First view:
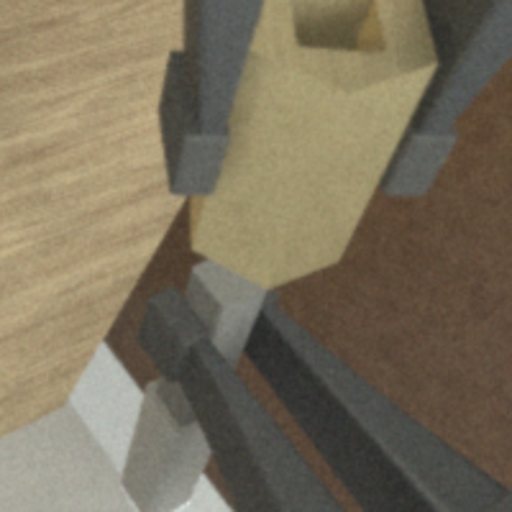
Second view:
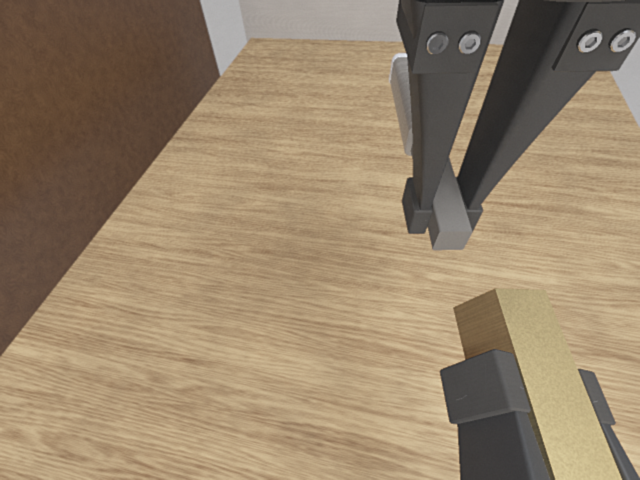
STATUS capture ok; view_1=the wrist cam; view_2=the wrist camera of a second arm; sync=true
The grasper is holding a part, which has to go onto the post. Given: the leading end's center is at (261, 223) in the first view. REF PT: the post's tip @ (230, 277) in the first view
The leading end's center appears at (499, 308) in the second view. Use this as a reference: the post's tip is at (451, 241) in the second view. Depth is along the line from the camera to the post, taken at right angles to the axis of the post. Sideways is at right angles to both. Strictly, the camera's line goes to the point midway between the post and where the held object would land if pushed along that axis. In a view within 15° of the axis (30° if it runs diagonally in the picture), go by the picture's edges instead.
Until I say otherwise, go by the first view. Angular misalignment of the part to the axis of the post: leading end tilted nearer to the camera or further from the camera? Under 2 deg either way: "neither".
neither

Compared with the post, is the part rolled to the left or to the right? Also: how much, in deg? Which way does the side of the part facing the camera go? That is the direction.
Left, 35 deg

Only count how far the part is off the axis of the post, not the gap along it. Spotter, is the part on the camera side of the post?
Yes

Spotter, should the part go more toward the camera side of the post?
No
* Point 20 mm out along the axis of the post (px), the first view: (249, 222)
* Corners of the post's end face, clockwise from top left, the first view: (190, 268), (235, 246), (270, 286), (224, 309)
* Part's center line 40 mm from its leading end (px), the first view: (318, 69)
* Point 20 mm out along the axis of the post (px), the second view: (463, 285)
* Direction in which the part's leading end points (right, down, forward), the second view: [0.00, -0.81, 0.58]
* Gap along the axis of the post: 32.5 mm
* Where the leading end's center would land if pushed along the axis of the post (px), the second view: (474, 229)
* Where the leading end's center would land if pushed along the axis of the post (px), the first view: (227, 313)

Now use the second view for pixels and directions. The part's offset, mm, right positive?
9.0 mm

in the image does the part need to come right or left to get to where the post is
left
